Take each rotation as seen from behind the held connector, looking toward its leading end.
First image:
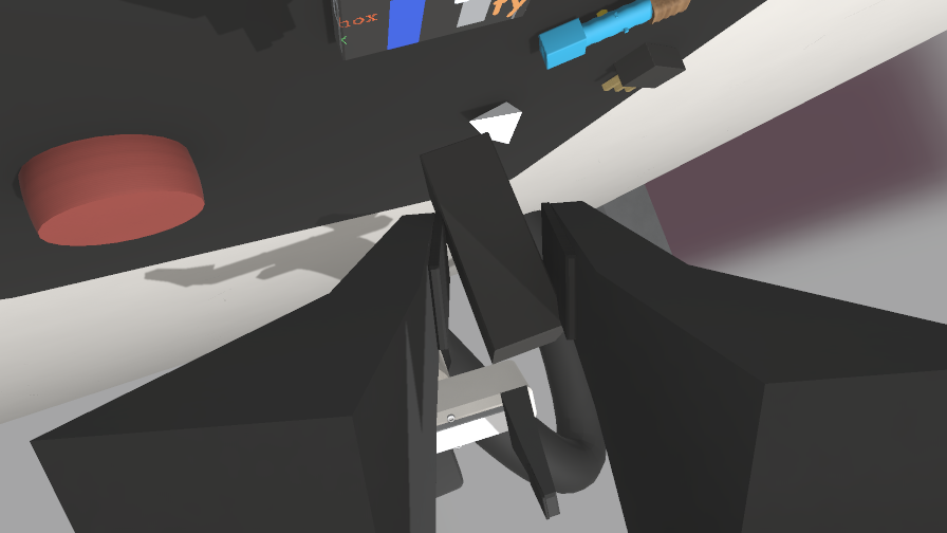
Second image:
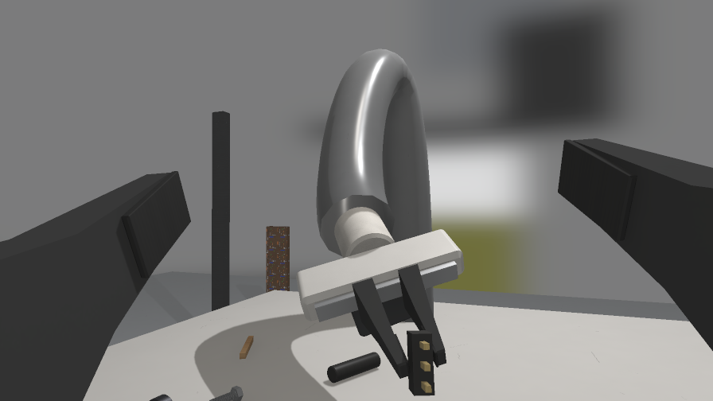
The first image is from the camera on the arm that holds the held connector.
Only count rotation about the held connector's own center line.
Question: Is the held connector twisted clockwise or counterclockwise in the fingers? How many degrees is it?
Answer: Counterclockwise, 16°
